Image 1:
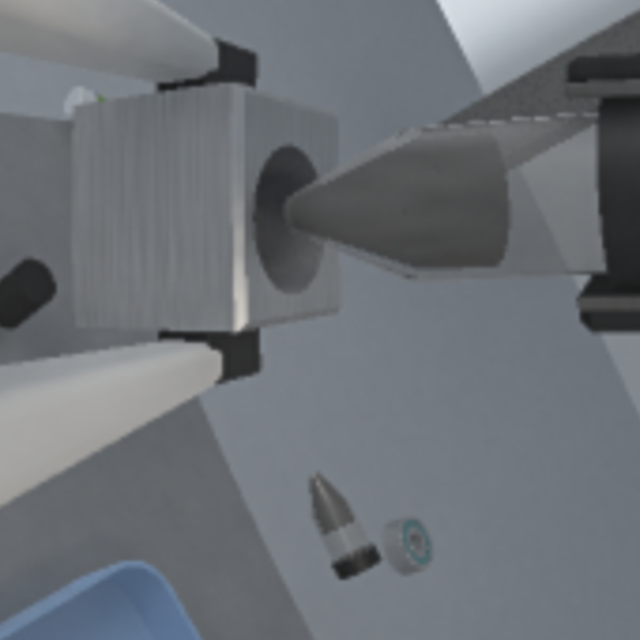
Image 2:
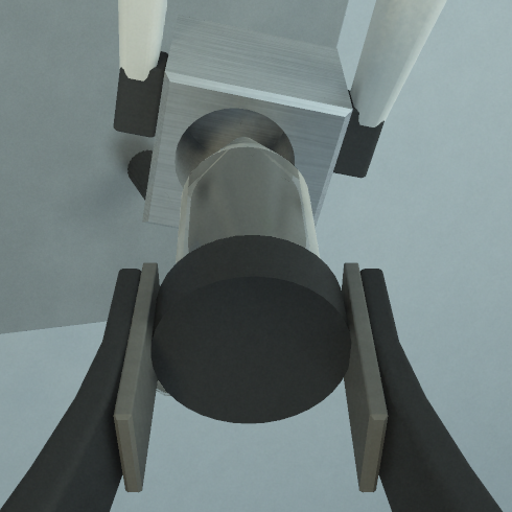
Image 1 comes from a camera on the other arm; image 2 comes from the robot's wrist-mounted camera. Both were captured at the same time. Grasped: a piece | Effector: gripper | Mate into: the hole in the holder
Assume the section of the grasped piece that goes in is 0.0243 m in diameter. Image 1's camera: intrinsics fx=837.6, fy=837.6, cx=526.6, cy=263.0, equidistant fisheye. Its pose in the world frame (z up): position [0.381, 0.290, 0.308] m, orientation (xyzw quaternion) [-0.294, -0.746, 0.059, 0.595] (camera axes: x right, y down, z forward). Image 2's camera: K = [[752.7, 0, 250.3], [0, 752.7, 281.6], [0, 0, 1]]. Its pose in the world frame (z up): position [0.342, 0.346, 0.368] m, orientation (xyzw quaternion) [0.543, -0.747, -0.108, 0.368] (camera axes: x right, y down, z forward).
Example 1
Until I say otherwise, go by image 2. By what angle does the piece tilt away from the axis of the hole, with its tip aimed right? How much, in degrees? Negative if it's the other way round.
-2

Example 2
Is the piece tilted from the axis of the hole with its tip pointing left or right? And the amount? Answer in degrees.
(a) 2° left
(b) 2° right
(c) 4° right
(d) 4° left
a

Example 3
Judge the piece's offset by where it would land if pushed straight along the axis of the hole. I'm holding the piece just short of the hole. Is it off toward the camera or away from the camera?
It's off toward the camera.

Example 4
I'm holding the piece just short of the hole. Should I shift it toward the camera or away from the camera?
I should shift it away from the camera.

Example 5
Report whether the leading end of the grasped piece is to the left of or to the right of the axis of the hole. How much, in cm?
right, 0.17 cm

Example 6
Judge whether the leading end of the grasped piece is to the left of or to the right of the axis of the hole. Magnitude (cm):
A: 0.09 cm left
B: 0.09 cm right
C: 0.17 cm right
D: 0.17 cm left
C

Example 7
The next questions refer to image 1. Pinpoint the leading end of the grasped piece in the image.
(293, 214)

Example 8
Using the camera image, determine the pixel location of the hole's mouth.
(292, 220)

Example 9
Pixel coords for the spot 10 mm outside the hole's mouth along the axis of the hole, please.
(343, 218)

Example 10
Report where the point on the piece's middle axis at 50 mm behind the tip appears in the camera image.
(589, 194)

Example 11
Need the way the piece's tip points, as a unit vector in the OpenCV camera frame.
[-0.97, 0.04, 0.22]

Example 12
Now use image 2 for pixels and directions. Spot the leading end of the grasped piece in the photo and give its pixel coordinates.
(243, 149)

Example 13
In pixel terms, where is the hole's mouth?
(234, 164)

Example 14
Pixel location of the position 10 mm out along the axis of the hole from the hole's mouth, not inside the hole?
(234, 187)

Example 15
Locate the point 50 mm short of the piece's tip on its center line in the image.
(249, 299)

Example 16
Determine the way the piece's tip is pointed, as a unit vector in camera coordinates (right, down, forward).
[-0.03, -0.61, 0.79]

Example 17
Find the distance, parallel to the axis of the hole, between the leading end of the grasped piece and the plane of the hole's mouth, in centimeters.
0.33 cm

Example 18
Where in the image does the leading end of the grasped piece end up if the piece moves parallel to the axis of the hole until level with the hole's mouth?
(243, 142)

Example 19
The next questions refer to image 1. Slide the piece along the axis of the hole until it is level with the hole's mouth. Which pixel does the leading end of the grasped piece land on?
(276, 214)

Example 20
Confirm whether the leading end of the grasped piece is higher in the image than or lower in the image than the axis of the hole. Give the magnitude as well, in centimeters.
higher, 0.10 cm

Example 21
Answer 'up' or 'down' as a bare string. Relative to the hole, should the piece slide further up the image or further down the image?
down
